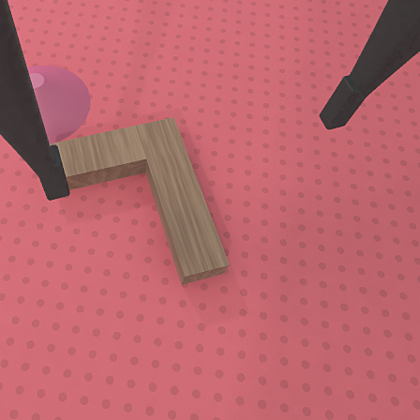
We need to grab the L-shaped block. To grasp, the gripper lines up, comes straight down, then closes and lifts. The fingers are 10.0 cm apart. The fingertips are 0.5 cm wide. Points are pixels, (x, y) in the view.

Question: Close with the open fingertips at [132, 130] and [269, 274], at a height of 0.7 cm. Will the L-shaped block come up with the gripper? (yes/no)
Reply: no
